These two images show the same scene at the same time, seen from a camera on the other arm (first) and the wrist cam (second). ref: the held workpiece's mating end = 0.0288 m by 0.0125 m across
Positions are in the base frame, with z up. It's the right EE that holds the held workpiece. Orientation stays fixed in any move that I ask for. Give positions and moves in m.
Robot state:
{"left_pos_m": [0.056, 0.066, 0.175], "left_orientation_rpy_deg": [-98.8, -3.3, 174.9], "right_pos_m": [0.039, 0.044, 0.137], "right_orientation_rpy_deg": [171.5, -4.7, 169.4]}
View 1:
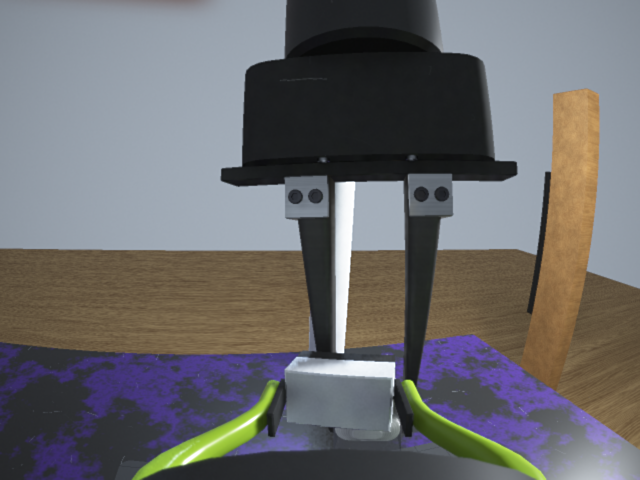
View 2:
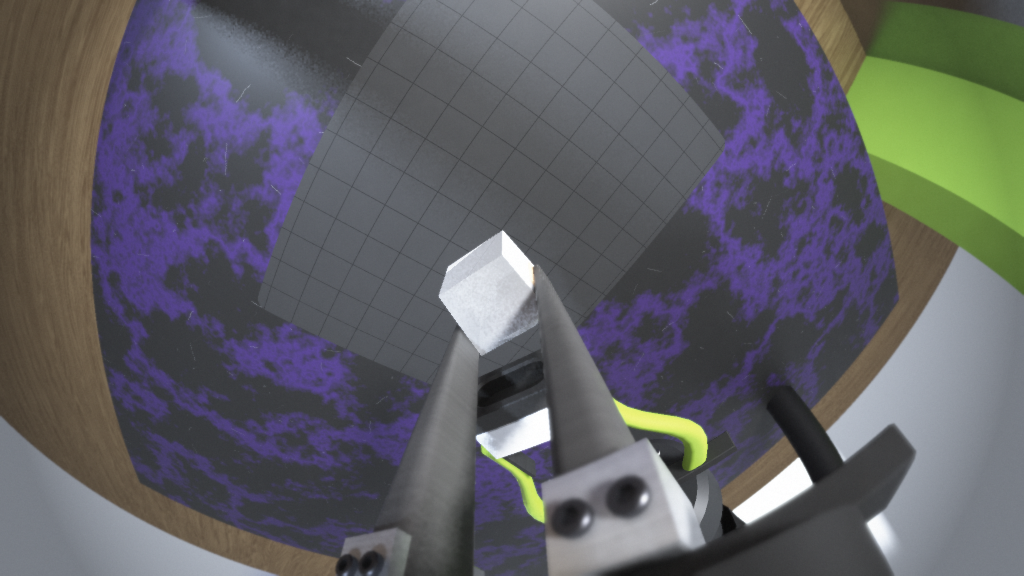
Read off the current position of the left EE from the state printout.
[0.056, 0.066, 0.175]
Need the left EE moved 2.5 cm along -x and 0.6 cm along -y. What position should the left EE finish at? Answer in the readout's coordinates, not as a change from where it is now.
[0.031, 0.060, 0.175]
